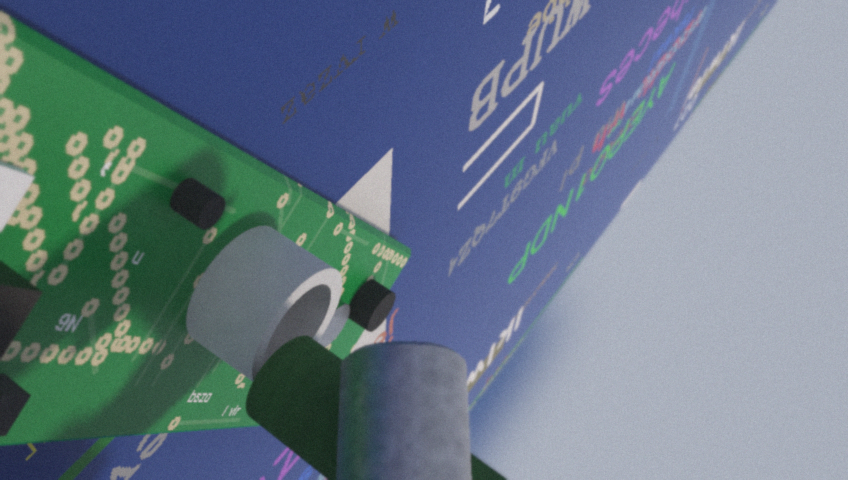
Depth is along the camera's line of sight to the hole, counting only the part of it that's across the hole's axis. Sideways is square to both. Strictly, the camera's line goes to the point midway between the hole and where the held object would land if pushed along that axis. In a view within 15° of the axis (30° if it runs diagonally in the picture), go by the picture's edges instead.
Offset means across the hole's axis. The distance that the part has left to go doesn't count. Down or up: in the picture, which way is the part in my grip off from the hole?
down
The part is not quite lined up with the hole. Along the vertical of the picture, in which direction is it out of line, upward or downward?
Downward
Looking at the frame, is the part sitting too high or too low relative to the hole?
Too low
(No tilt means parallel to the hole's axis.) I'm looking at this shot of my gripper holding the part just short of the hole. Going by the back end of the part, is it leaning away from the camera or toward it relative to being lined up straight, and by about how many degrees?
Toward the camera, 6°
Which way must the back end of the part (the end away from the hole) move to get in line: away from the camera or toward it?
Away from the camera
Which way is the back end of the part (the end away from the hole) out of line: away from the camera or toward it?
Toward it
